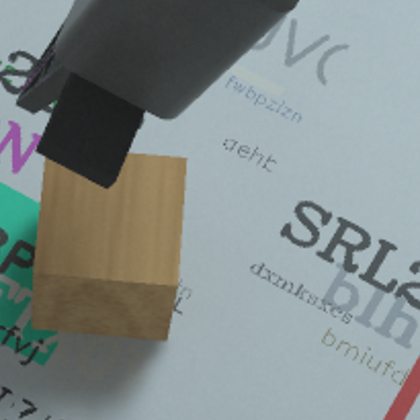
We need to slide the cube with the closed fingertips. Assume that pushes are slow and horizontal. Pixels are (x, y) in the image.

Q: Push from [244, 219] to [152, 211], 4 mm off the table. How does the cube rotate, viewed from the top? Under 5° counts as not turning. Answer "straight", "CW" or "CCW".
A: CCW
